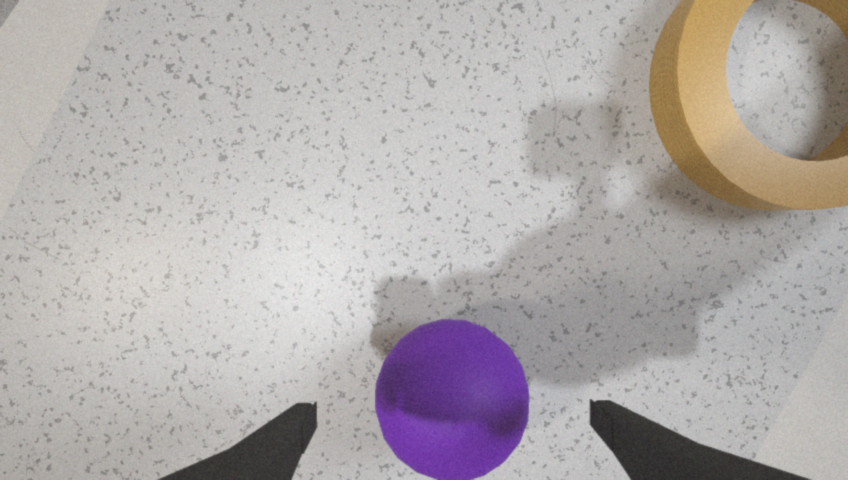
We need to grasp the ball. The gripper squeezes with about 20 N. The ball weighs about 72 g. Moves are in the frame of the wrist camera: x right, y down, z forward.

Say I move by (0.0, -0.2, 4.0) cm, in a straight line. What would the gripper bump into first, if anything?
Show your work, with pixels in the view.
Path of the gripper's tip: (453, 412) to (446, 372)
Height above the table: 6.7 cm to 2.7 cm
Nothing is in the way.
Answer: Nothing

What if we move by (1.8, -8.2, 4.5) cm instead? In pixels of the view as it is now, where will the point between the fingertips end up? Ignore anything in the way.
(490, 177)

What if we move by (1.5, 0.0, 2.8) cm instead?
(488, 386)

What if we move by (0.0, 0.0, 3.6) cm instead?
(447, 379)

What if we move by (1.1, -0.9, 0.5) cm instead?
(486, 381)
